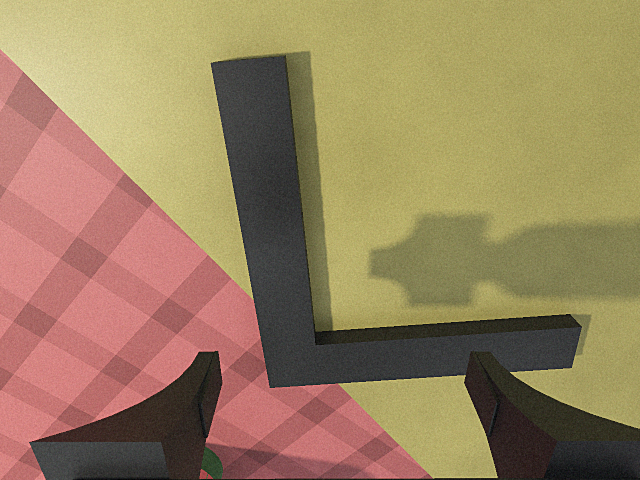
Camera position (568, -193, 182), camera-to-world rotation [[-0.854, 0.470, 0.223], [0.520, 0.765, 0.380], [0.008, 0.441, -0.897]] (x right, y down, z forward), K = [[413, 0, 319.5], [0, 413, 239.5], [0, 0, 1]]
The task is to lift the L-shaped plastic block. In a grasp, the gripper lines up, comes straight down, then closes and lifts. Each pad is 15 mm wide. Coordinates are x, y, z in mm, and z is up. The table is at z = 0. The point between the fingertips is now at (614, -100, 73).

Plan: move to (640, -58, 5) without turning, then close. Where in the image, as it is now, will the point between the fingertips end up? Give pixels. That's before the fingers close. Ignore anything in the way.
(333, 346)

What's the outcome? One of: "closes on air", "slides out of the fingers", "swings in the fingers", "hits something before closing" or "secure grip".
hits something before closing
